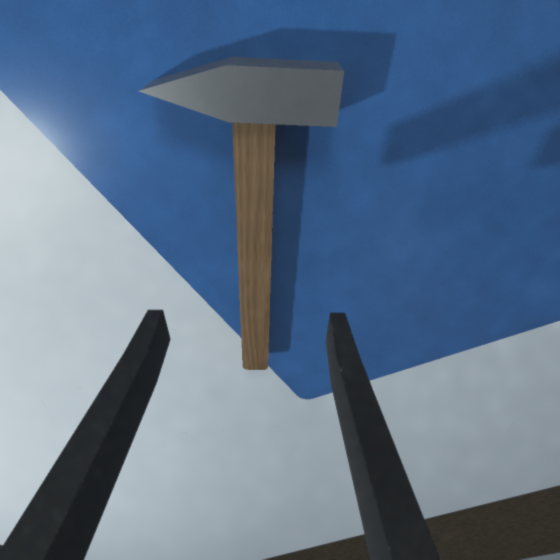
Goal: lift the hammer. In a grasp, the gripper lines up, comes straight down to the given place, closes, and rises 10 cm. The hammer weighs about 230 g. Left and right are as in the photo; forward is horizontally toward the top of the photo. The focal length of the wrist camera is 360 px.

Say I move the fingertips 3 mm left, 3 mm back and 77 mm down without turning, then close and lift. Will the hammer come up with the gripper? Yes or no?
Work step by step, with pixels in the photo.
Open fingertips: [198, 223] and [307, 226]
Their height above the table: 9 mm
Way in: clear.
The fingers overlap it by 6 mm from their tips.
Width at the pads: 18 mm
Once gripped, the pads press on it head-on.
Weight: about 230 g
Center of mass: [260, 120], 53 mm horizontally from the middle of where it's gripped
The pads can hold that.
Answer: Yes
